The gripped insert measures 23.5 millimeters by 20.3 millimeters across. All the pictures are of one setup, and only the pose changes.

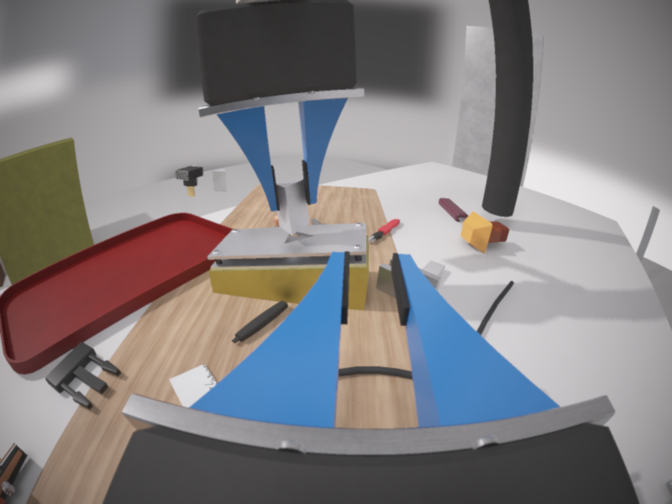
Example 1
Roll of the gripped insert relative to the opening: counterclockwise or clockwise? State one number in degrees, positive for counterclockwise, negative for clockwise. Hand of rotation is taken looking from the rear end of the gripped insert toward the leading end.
38
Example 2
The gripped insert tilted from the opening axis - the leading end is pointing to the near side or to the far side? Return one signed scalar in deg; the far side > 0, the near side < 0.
0
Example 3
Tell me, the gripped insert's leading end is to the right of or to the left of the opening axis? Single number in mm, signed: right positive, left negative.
-1
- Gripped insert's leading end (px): (293, 228)
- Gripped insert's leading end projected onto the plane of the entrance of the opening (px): (295, 239)
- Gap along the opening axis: 9 mm

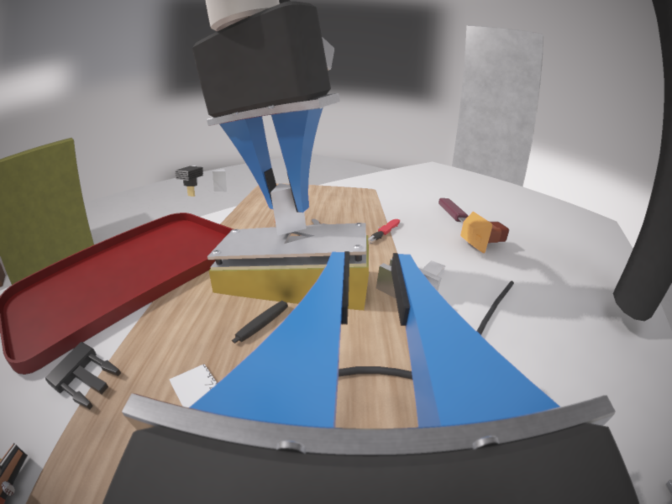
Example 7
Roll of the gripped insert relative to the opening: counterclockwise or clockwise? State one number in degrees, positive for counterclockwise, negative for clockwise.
0
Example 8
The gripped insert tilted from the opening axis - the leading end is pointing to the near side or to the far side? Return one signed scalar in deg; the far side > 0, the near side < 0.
2
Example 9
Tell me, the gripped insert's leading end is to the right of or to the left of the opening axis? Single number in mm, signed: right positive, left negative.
-5
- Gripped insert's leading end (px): (289, 229)
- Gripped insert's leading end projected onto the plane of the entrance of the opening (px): (290, 233)
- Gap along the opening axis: 4 mm

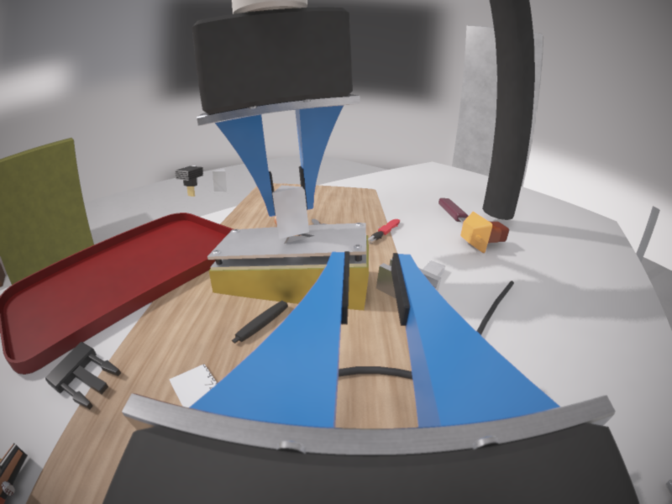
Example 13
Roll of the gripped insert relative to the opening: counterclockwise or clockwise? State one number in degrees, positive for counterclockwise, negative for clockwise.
-1
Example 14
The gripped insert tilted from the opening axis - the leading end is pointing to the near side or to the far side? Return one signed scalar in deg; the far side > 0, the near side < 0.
-2
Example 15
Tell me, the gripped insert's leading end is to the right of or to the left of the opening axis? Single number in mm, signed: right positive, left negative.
-3
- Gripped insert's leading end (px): (291, 232)
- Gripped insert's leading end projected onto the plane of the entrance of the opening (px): (292, 238)
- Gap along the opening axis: 5 mm

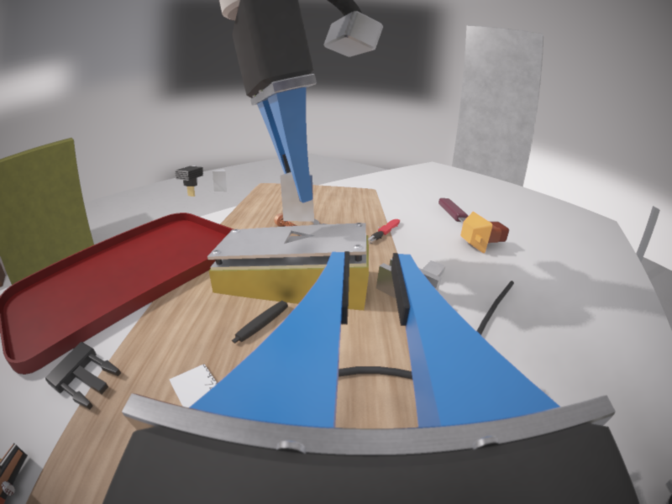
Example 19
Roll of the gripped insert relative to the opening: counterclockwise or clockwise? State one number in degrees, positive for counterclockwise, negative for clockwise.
-32
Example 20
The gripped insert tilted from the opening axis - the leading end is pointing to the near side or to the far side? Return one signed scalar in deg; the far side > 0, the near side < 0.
1
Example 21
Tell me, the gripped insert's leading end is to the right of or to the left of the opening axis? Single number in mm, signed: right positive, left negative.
5
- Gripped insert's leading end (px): (300, 217)
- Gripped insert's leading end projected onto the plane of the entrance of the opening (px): (303, 235)
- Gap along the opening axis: 14 mm

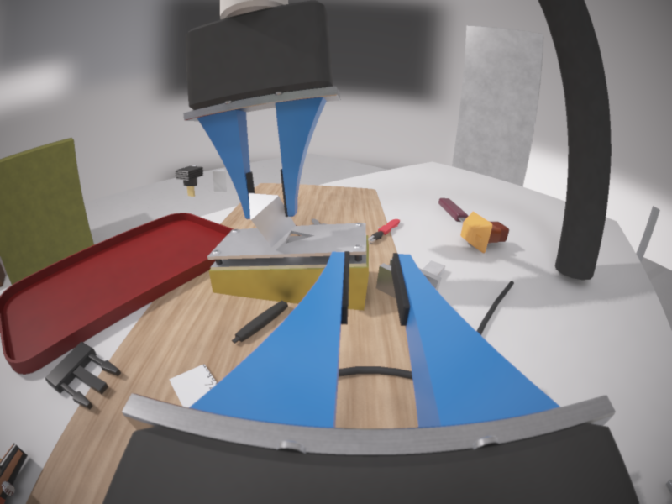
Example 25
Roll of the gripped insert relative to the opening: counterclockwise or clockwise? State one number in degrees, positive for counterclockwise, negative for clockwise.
13
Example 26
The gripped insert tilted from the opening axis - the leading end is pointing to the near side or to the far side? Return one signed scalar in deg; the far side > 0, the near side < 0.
31
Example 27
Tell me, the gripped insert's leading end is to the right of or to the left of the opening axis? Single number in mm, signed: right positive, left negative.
-13
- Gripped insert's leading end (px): (278, 231)
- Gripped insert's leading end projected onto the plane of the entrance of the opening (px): (280, 243)
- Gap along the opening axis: 10 mm

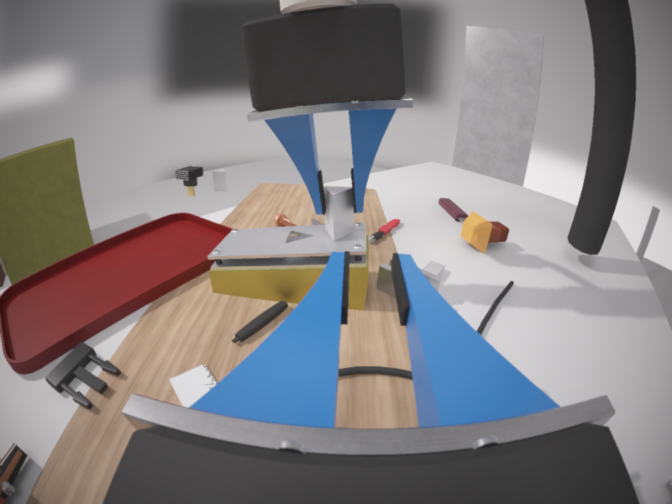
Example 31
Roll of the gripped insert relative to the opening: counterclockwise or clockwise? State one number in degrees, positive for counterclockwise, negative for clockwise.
22
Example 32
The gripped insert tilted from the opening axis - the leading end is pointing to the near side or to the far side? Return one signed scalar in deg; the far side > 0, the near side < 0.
2
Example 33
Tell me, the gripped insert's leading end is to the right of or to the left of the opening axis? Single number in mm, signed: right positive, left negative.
32
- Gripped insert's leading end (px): (337, 233)
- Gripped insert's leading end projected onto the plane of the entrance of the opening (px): (337, 233)
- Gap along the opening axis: 1 mm

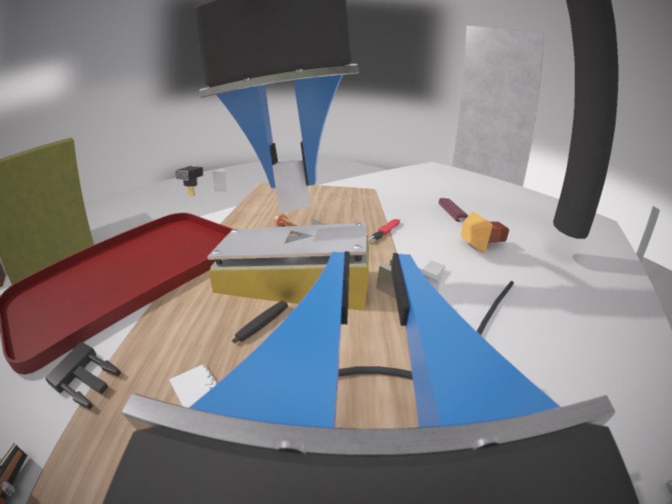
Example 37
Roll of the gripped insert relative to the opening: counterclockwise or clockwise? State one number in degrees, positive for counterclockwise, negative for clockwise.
0
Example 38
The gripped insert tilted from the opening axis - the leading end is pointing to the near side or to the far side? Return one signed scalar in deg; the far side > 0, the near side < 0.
0
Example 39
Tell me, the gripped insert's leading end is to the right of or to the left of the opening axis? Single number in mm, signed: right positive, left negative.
0
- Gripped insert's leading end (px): (292, 207)
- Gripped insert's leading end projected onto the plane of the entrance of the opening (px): (296, 236)
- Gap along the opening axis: 24 mm

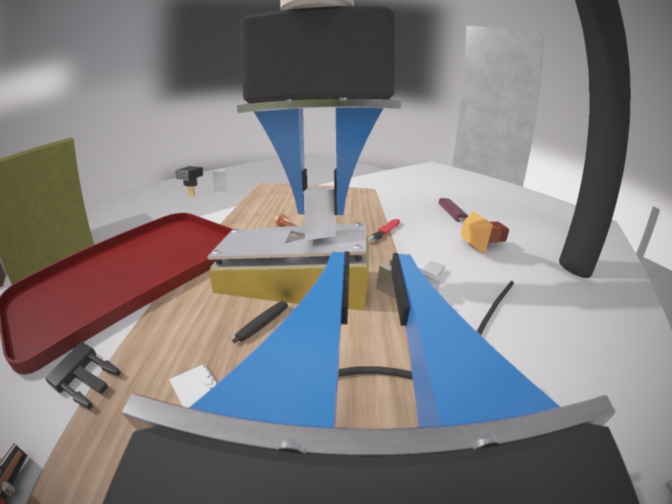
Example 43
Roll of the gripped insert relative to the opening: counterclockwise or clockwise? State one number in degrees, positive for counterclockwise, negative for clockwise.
0
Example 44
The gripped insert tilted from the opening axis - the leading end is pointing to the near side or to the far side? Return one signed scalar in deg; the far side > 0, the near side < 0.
-5
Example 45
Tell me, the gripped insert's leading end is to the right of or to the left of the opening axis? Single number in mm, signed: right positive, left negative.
16
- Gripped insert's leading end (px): (317, 235)
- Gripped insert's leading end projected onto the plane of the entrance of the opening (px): (317, 239)
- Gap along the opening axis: 3 mm
